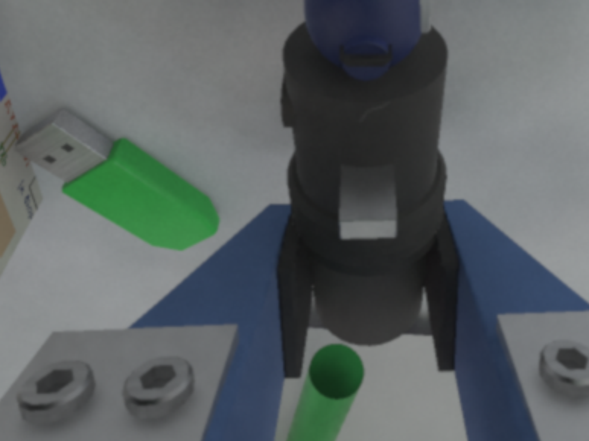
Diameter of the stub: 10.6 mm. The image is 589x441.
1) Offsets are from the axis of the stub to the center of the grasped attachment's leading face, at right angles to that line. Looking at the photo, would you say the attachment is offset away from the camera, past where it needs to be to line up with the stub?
Yes
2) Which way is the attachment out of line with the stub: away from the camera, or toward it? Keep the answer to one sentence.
It is out of line away from the camera.
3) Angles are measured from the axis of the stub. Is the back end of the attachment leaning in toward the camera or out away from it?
toward
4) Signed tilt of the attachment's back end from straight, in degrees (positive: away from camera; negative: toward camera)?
-5°
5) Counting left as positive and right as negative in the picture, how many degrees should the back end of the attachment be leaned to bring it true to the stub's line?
-11°
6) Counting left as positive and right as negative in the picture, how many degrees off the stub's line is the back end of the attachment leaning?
11°
